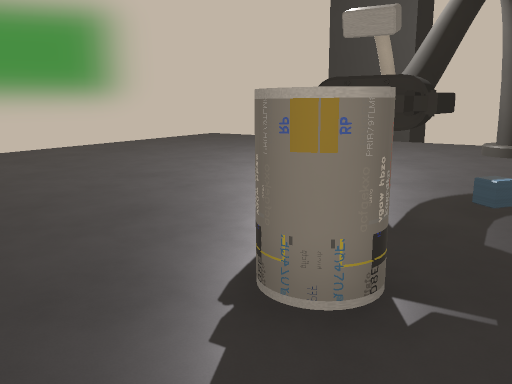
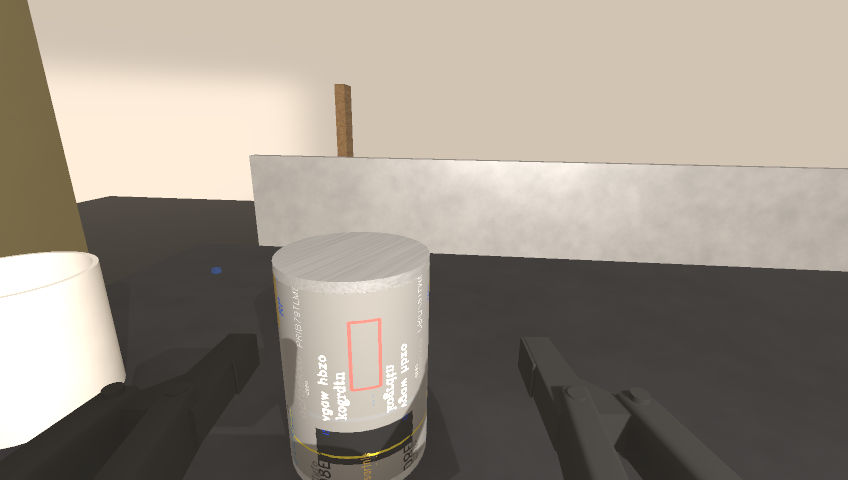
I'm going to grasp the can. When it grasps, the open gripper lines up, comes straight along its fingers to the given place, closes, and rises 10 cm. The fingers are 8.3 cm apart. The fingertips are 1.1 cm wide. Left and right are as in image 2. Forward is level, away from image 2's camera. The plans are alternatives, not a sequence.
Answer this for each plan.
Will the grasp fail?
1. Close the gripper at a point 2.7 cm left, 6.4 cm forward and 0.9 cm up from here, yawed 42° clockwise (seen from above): No
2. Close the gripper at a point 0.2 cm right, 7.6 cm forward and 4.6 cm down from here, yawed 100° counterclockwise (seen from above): Yes
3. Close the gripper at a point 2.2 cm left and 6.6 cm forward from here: No
